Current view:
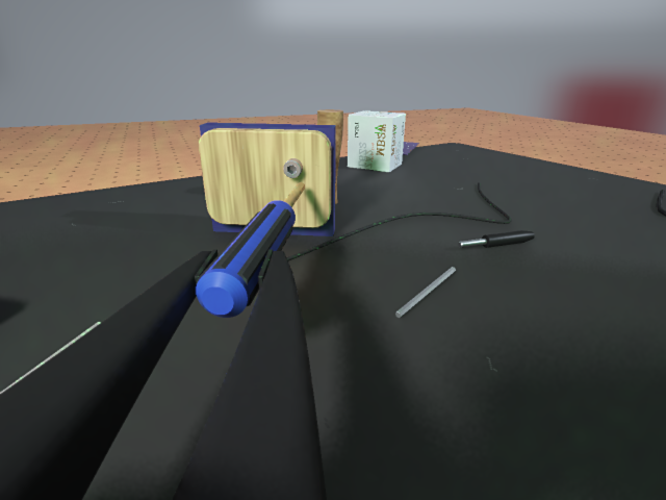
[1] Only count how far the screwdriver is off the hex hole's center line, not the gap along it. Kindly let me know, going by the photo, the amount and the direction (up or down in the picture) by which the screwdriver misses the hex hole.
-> Down, 8.6 mm
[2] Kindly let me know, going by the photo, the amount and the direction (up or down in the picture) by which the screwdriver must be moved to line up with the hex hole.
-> Up, 8.6 mm
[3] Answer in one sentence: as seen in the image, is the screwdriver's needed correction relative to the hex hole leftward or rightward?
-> Its needed correction is leftward.
